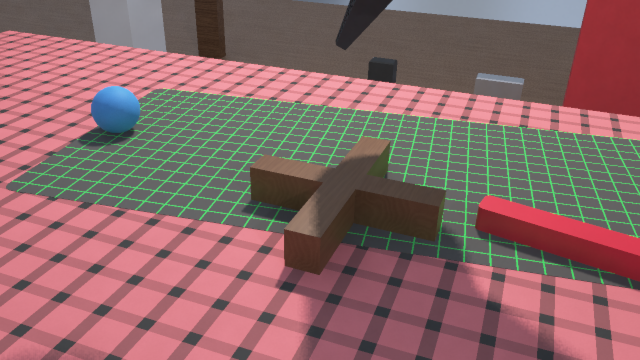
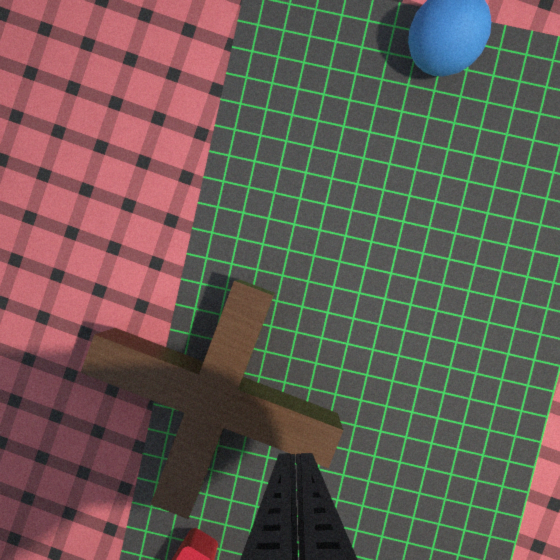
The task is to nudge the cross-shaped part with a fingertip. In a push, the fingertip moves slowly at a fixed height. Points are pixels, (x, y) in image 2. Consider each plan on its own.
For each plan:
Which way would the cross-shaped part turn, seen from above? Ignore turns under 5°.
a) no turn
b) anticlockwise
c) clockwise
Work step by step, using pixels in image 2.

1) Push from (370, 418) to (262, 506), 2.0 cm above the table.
Center of mass: (215, 393)
Looking along the push, its line passes 5.9 cm left of the center of mass.
Pushing on the left turns it clockwise.
Answer: c

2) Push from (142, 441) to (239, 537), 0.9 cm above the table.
Center of mass: (215, 393)
Looking along the push, its line passes 4.8 cm right of the center of mass.
Pushing on the right turns it counterclockwise.
Answer: b

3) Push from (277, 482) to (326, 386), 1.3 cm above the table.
Center of mass: (215, 393)
Looking along the push, its line passes 5.0 cm right of the center of mass.
Pushing on the right turns it counterclockwise.
Answer: b

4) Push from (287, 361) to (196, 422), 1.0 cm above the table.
Center of mass: (215, 393)
Looking along the push, its line passes 0.8 cm left of the center of mass.
Pushing on the left turns it clockwise.
Answer: c

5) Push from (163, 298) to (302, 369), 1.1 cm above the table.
Center of mass: (215, 393)
Looking along the push, its line passes 3.3 cm left of the center of mass.
Pushing on the left turns it clockwise.
Answer: c

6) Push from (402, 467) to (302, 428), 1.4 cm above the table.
Center of mass: (215, 393)
The line of the push goes through the center of mass.
That leaves almost no lever to turn it.
Answer: a

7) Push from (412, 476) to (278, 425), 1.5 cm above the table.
Center of mass: (215, 393)
Looking along the push, its line passes 0.2 cm left of the center of mass.
That leaves almost no lever to turn it.
Answer: a

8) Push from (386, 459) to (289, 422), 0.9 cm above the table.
Center of mass: (215, 393)
Looking along the push, its line passes 0.1 cm left of the center of mass.
That leaves almost no lever to turn it.
Answer: a
